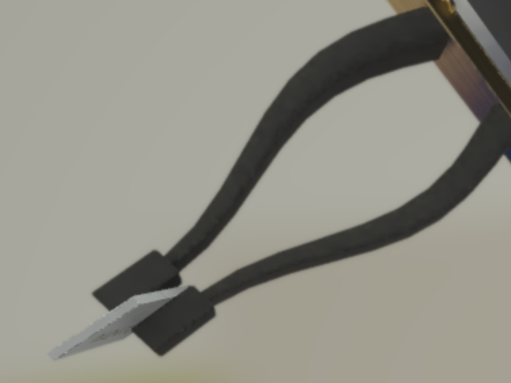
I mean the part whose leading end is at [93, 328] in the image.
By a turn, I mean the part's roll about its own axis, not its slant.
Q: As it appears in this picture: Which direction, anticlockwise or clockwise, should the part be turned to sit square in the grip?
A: Anticlockwise
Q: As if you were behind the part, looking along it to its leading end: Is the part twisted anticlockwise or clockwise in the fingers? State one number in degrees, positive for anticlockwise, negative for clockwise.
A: 6.2
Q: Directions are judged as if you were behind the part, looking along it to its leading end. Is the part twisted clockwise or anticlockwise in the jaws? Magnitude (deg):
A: Anticlockwise, 6.2°
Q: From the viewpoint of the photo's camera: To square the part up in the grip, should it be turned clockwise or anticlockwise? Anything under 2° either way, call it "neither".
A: Anticlockwise
